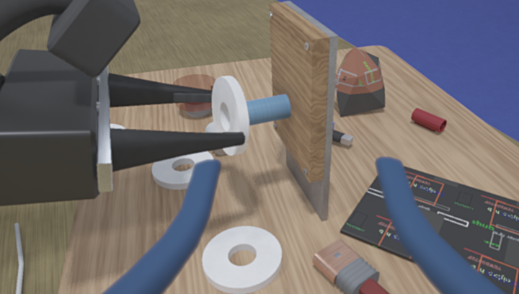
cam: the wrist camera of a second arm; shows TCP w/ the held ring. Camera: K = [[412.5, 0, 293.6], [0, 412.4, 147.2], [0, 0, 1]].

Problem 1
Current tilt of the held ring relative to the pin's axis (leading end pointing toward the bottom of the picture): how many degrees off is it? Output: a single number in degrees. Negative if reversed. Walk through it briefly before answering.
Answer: Leading end at [233, 115]
10 mm back along its center line: [218, 117]
If it were straight, that would be at [218, 118]
The difference has a component of 0.9 px toward the top of the picture
At about 1.6 px/mm, that's 0.9 / 1.6 = 0.6 mm
Its back end leans asin(0.6 / 10) = 3° that way, so its leading end points toward the bottom of the picture
=> +3
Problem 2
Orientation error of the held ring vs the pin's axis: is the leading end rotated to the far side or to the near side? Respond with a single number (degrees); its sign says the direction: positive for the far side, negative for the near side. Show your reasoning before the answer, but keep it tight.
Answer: If it were straight, the held ring would be seen about 80° from end-on
It's seen about 70° from end-on
Its back end leans 80 - 70 = 10° to the near side, so its leading end points to the far side
=> +10
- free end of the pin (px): [246, 113]
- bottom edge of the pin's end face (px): [248, 126]
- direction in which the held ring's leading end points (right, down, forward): [0.87, -0.16, 0.46]
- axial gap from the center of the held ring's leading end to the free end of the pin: 9.4 mm
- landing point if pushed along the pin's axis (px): [248, 112]
